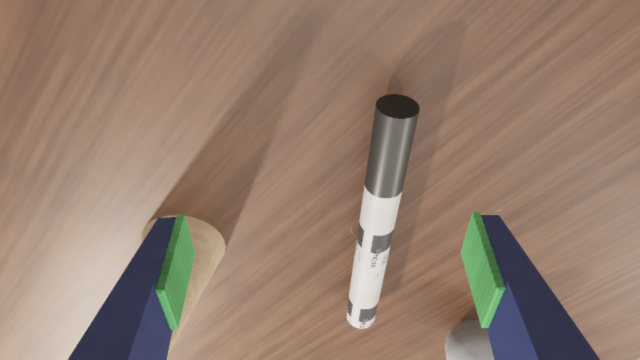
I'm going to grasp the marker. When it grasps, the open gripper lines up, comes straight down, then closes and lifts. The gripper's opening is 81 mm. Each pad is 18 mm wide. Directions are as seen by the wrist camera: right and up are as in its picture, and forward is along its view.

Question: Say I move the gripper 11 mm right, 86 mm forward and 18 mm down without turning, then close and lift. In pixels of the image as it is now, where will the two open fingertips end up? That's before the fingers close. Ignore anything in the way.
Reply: [262, 253] and [435, 252]

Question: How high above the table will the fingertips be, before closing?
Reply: 13 mm

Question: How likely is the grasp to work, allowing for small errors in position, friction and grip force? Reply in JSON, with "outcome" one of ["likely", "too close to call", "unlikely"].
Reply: {"outcome": "too close to call"}

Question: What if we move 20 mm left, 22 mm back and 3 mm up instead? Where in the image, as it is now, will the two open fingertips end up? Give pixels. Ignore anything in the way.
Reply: [89, 230] and [413, 228]

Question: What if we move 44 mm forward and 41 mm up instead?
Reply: [220, 115] and [432, 113]

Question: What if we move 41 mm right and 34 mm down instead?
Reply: [329, 350] and [605, 348]

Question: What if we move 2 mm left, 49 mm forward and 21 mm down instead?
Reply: [218, 274] and [424, 272]

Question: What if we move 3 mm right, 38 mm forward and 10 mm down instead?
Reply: [224, 250] and [443, 248]

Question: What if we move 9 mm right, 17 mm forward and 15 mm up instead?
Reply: [231, 182] and [477, 180]

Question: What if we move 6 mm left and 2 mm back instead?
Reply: [169, 234] and [449, 233]

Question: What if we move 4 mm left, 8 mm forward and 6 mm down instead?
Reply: [185, 251] and [446, 249]
